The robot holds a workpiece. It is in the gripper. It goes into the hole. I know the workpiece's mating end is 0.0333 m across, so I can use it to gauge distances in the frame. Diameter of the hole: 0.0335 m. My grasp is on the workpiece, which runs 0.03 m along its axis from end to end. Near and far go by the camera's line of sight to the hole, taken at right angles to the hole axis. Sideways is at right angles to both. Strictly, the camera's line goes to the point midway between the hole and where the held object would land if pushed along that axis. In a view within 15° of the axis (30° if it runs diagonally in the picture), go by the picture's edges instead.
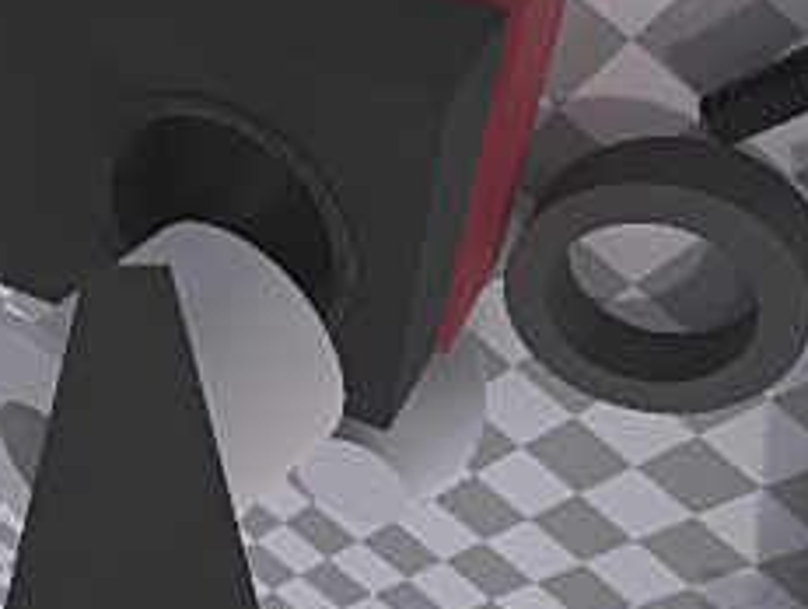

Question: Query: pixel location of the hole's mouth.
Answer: [209, 236]

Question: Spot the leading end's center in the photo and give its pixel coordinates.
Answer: [238, 339]

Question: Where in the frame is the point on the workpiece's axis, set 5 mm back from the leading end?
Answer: [211, 361]

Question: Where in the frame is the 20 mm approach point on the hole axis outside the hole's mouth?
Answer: [131, 330]

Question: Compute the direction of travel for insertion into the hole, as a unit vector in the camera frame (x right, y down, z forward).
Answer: [0.50, -0.67, 0.55]

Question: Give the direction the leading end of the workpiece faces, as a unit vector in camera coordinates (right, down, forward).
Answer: [0.70, -0.57, 0.43]

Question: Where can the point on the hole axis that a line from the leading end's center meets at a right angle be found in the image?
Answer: [165, 289]

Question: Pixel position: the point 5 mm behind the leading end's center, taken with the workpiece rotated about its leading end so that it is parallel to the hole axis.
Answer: [219, 364]

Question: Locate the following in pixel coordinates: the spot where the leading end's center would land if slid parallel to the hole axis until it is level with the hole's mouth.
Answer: [278, 284]

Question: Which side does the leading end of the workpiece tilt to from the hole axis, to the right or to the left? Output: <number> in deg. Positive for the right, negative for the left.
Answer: 12.2

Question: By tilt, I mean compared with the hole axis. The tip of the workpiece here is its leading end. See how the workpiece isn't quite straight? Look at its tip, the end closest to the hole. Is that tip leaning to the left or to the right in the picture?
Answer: Right

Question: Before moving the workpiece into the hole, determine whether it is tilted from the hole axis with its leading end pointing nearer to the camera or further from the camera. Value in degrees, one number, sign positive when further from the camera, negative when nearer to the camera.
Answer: -7.5
